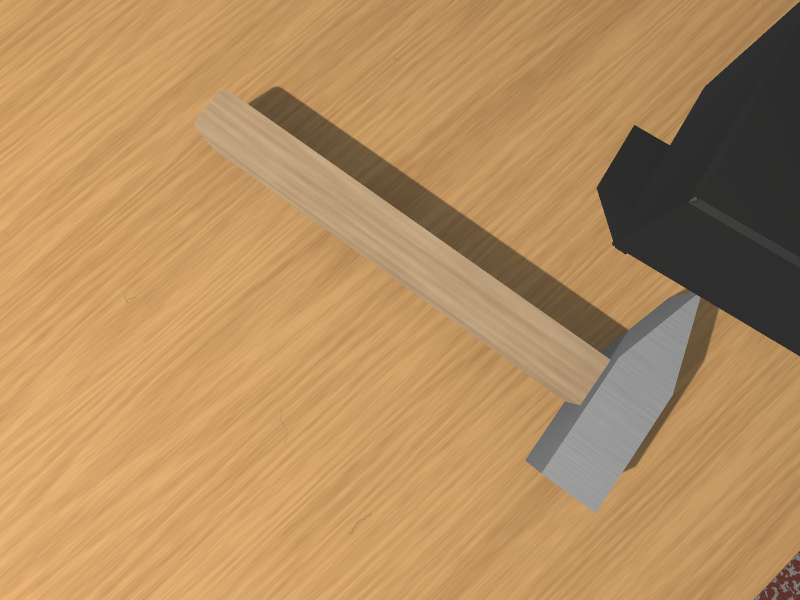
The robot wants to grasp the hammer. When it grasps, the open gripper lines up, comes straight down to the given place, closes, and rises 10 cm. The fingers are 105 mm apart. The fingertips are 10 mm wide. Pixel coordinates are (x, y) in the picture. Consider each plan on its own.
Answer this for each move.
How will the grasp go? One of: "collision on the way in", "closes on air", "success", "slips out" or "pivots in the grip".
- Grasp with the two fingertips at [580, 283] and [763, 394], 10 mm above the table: pivots in the grip
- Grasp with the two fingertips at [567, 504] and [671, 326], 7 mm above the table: collision on the way in
